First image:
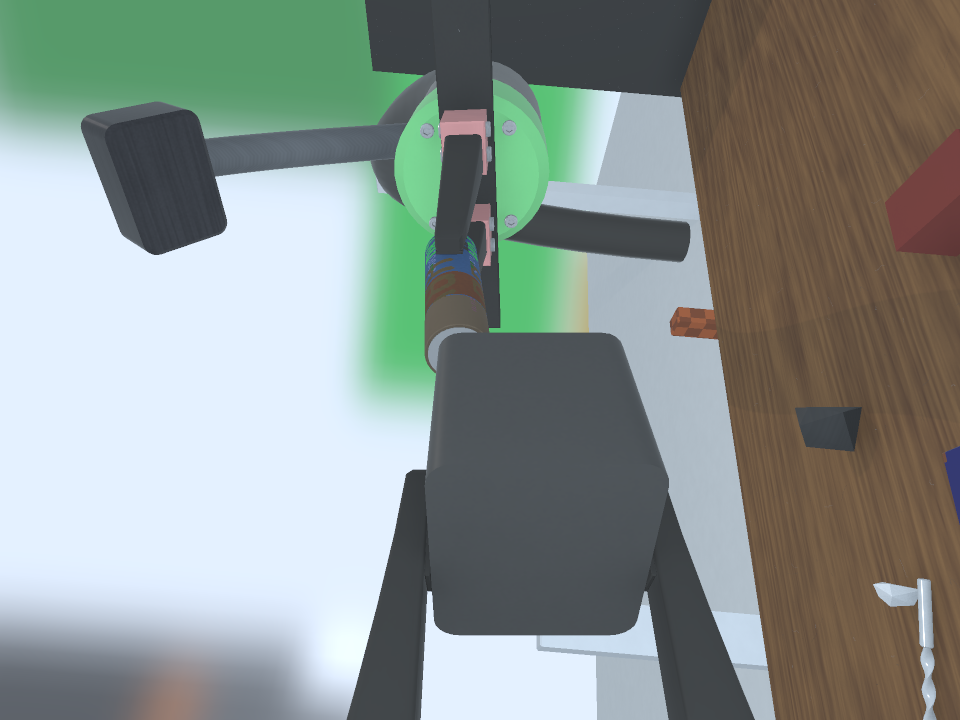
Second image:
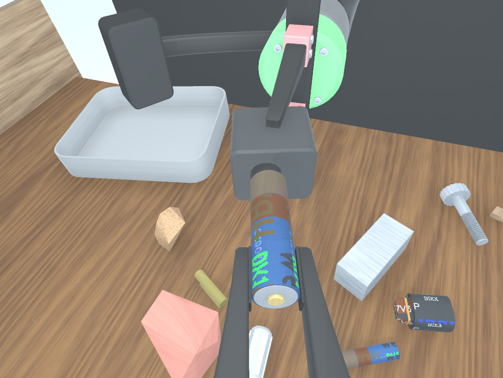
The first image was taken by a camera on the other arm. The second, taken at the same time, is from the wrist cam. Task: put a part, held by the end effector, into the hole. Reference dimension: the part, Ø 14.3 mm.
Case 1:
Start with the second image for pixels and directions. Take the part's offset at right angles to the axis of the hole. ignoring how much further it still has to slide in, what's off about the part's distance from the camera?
it's too close
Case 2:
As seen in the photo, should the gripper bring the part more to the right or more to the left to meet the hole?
It should bring it more to the left.
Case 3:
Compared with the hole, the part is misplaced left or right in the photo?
Right
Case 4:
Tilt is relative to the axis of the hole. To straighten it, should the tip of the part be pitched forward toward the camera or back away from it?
The tip should be pitched forward toward the camera.
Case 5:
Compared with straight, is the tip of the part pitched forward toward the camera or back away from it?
The tip is pitched back away from the camera.
